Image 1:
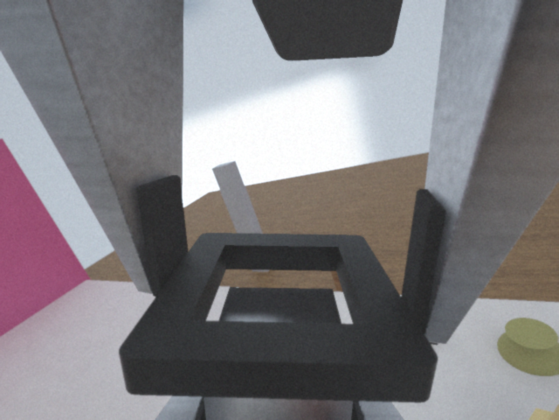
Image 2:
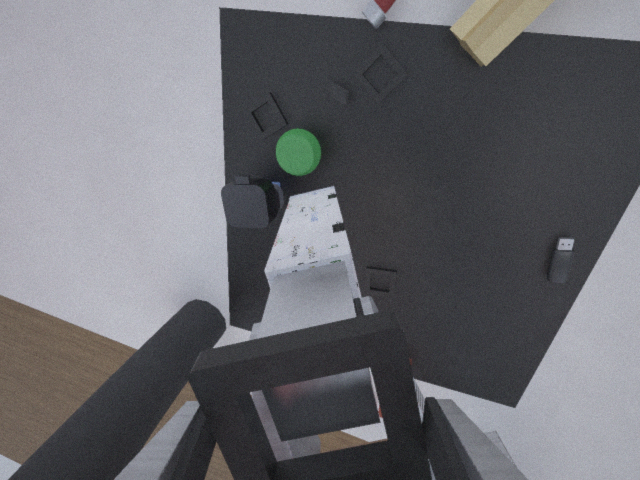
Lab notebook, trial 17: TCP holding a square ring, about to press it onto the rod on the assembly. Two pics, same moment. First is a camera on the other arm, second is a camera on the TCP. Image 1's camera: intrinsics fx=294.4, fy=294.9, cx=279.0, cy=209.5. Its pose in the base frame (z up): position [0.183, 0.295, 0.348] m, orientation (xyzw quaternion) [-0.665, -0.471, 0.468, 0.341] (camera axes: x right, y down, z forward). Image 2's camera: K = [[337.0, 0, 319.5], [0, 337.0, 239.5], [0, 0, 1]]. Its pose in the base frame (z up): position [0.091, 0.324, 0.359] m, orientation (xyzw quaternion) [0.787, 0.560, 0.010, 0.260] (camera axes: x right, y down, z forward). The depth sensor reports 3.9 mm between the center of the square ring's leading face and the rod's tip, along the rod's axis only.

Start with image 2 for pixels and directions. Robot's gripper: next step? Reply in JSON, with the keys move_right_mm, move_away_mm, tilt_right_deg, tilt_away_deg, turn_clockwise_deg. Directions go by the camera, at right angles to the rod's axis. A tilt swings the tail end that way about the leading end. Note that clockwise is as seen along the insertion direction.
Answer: {"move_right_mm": 0.0, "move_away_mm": 0.0, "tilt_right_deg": 0, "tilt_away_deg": 0, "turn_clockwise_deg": 0}

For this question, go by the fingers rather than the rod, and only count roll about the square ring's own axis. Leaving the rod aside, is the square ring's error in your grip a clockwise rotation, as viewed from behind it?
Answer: No

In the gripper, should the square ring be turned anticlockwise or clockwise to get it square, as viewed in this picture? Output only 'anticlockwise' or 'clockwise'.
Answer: clockwise
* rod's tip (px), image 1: (279, 322)
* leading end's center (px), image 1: (279, 304)
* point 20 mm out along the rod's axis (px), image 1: (279, 217)
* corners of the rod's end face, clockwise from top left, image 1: (229, 287), (332, 288), (355, 376), (201, 372)
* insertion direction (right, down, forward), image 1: [0.00, 0.95, 0.31]
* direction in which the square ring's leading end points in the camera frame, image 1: [-0.01, 0.95, 0.31]
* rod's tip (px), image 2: (318, 392)
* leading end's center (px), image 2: (318, 407)
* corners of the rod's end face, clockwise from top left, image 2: (250, 360), (360, 337), (380, 422), (281, 441)
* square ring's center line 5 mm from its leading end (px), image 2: (318, 429)
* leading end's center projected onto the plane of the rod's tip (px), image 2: (318, 392)
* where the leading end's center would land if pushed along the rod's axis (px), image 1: (279, 322)
